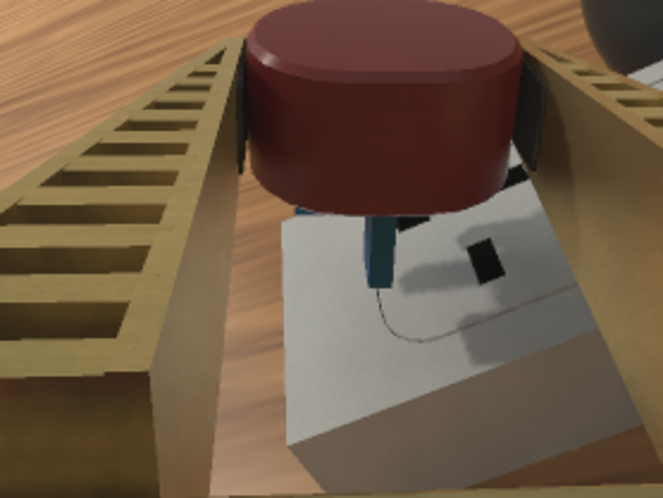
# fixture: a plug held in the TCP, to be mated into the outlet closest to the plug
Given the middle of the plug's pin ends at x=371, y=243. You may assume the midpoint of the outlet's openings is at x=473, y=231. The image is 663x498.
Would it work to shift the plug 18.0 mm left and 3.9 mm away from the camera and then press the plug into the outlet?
Not yet. That move goes the wrong way. Tilt the plug's upper end 27° left, pivoting on its bottom. Shift the plug 18.0 mm right and 3.9 mm away from the camera. Then slide it straight in.

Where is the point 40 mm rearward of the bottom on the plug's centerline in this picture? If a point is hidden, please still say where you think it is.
x=382, y=40

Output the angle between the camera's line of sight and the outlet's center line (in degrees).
44°

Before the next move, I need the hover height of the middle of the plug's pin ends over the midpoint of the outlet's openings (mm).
13.7 mm

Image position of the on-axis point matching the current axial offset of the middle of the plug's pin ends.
x=448, y=182

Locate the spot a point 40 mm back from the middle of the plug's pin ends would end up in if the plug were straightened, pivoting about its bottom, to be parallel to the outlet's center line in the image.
x=271, y=74

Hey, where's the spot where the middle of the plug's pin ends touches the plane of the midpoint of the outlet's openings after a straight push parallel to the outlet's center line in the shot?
x=400, y=290
